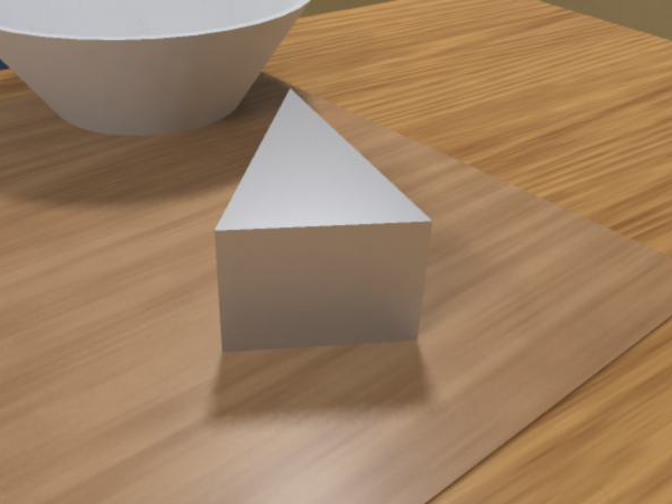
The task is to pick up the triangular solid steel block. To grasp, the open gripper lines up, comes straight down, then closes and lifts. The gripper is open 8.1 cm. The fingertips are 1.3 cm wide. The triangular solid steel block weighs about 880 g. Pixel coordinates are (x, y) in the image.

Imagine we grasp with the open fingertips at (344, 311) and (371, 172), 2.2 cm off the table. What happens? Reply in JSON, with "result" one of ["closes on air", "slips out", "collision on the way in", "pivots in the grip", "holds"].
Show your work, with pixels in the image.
Way in: clear.
The fingers overlap it by 1.8 cm from their tips.
They meet a corner or a slope.
That's too steep for friction to hold.
Answer: {"result": "slips out"}
